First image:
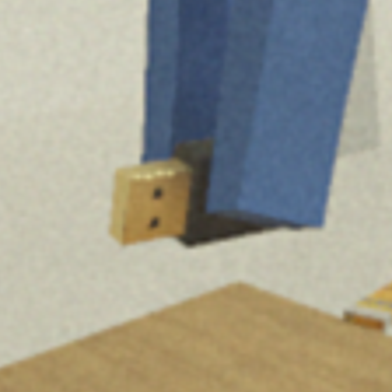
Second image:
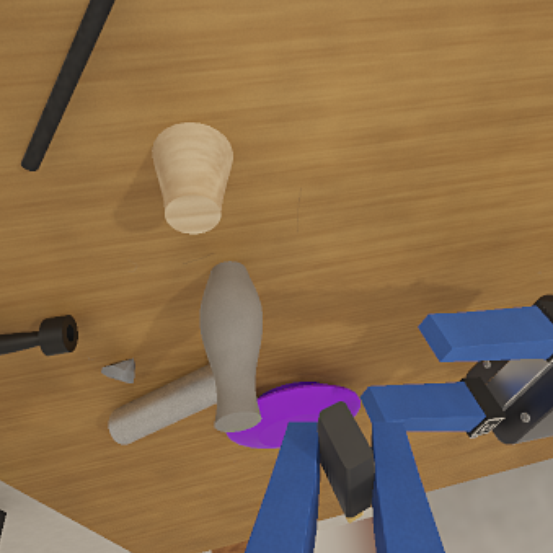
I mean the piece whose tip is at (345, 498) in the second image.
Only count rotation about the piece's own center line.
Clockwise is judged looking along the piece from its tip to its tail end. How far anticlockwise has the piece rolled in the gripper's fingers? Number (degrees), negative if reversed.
-28
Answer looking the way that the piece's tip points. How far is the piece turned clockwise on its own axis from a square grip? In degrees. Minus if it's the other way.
-28
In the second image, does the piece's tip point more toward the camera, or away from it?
away
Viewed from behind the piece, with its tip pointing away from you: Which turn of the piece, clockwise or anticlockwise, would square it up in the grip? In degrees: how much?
clockwise, 28°
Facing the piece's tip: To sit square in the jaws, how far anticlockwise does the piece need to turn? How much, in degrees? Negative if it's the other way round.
+28
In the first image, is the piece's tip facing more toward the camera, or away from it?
toward
